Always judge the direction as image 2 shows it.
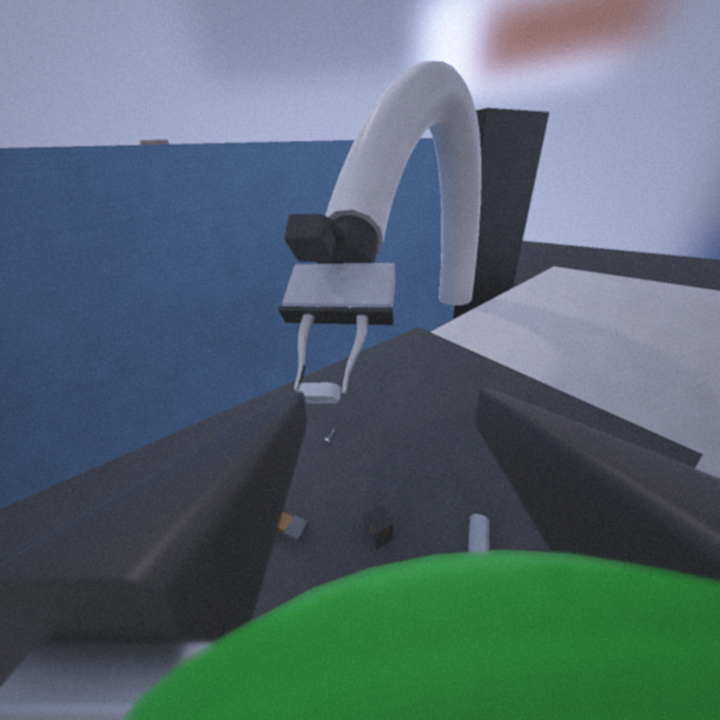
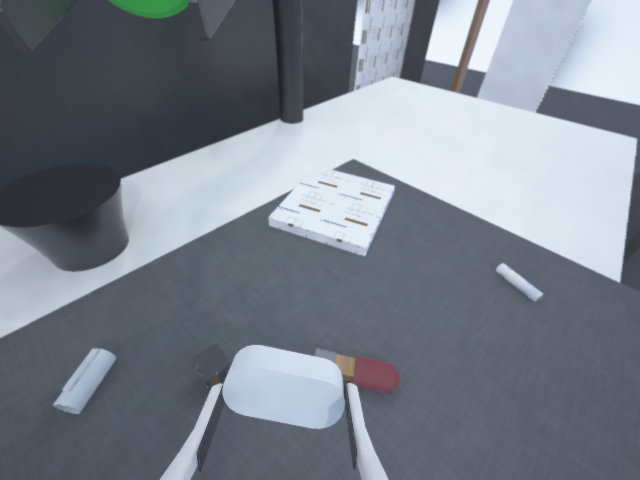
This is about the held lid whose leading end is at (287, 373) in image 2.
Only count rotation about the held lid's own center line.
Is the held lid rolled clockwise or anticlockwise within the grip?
Clockwise

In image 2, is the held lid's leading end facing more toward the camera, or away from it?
Away
